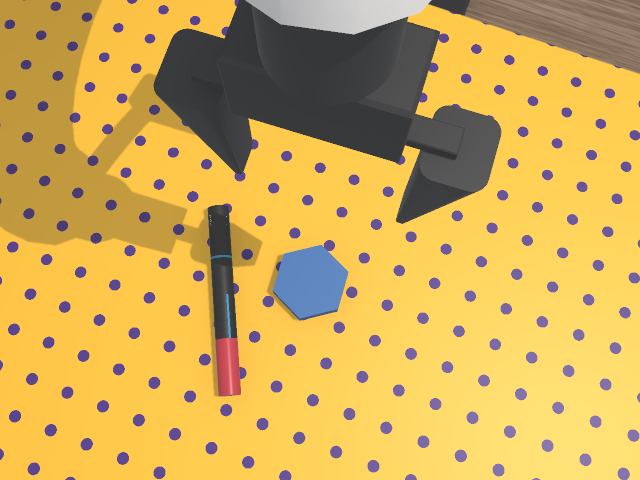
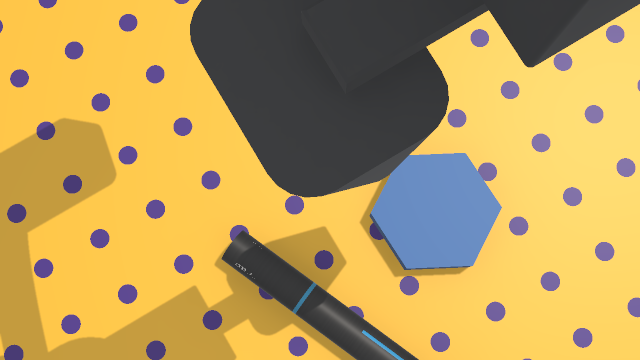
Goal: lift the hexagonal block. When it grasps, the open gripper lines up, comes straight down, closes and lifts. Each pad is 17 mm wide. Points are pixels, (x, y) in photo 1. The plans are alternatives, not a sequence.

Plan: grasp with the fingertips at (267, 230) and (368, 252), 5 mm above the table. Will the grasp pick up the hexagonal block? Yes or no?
No

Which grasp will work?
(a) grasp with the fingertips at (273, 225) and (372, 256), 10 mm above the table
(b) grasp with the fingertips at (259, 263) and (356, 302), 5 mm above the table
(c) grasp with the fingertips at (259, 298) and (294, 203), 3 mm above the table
(b)

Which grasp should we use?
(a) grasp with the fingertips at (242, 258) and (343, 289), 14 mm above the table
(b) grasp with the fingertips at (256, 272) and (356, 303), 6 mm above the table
(b)

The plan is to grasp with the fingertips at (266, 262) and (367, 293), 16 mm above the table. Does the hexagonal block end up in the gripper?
No

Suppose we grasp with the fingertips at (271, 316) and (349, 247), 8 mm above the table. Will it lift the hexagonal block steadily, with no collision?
Yes.

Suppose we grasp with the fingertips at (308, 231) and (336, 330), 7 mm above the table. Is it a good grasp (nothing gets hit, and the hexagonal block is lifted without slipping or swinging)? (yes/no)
yes

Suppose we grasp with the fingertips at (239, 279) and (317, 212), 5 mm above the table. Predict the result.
A finger hits the marker on the way in.
